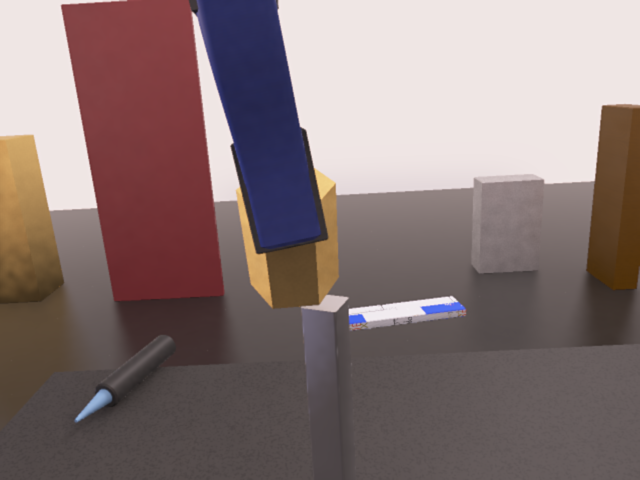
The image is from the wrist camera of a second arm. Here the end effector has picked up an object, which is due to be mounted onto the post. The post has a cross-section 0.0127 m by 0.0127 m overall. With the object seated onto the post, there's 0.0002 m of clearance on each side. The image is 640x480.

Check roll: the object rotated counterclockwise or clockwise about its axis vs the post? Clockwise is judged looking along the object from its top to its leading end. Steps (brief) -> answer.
Across its leading end, its midline runs from [262, 271] to [329, 291]
Matched to the post, that would run from [261, 272] to [330, 289]
So it's rolled about 4° clockwise
=> Clockwise
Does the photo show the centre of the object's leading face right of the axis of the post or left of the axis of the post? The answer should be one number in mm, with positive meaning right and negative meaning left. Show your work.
Leading end at [295, 281], post at [325, 302]
Gap along the axis ≈ 7.9 mm
Pushed straight on, it lands at [296, 302]
Its miss has a component of 28.5 px left
Scale that way ≈ 2.94 px/mm
Offset = 28.5 / 2.94 = 9.7 mm
=> -9.7
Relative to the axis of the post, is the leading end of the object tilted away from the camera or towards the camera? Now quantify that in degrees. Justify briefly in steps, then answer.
If it were straight, the object would be seen about 69° from end-on
It's seen about 49° from end-on
Its top leans 69 - 49 = 20° towards the camera, so its leading end points away from the camera
=> Away, 20°
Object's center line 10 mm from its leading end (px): [292, 258]
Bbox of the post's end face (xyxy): [300, 293, 349, 312]
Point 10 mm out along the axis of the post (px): [323, 274]
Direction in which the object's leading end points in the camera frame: [0.04, 0.80, 0.60]
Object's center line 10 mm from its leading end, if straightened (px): [292, 252]
